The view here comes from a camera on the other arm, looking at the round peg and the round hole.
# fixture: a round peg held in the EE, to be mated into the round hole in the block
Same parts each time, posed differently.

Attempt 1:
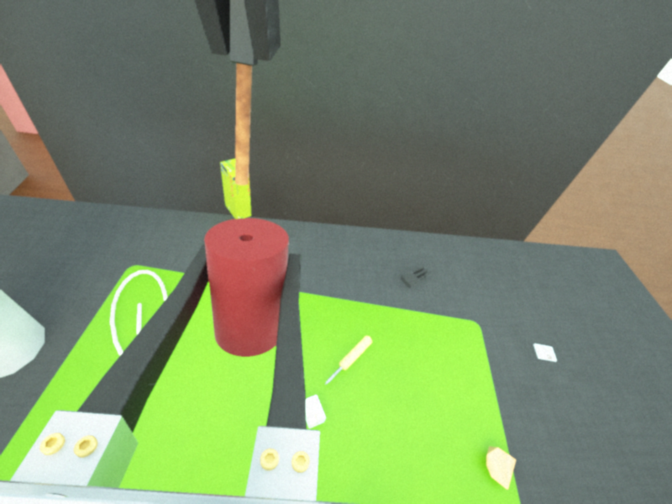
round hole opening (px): (246, 237)

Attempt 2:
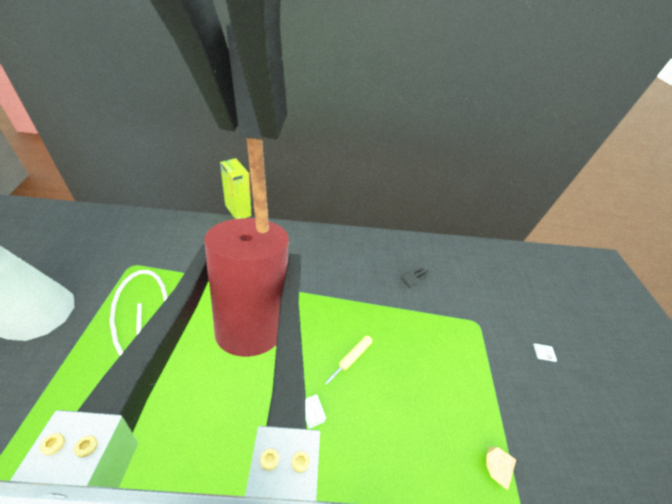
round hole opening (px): (246, 237)

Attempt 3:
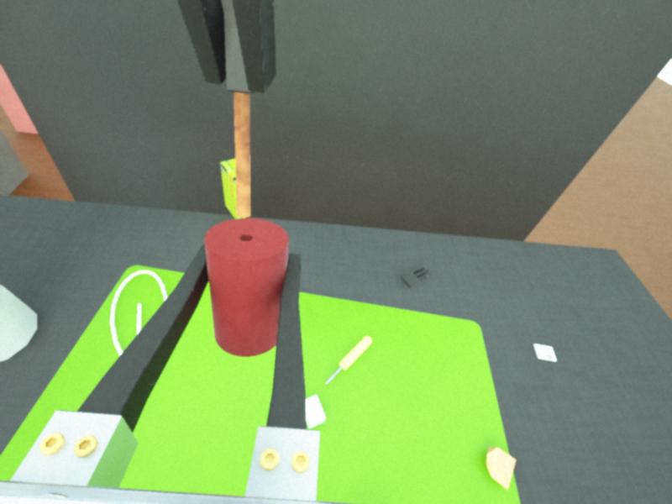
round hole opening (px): (246, 237)

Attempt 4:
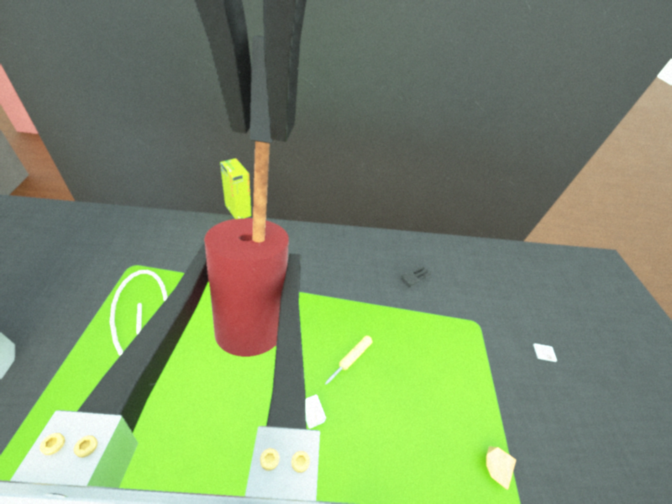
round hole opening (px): (246, 237)

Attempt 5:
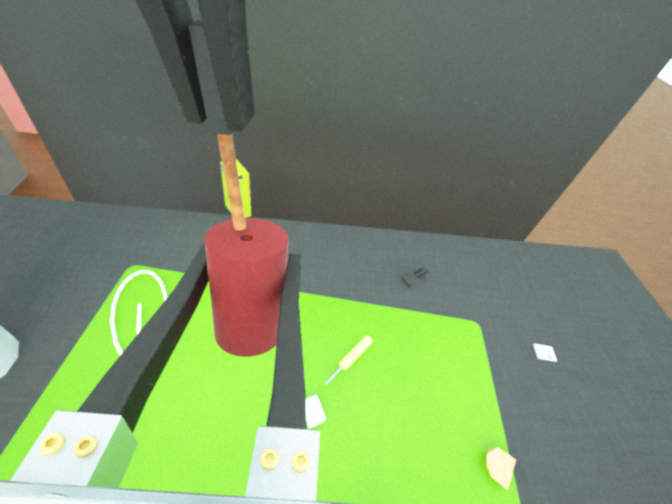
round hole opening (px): (246, 237)
